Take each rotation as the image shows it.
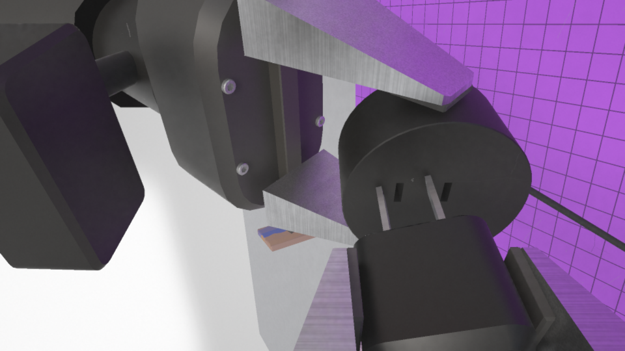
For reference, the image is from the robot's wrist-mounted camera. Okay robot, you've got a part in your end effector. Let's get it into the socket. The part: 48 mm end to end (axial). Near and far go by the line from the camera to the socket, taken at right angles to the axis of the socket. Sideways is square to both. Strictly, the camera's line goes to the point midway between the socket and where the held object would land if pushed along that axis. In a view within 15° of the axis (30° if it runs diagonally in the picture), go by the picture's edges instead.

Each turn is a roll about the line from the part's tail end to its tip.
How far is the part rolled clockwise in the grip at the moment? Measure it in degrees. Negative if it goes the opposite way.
-17
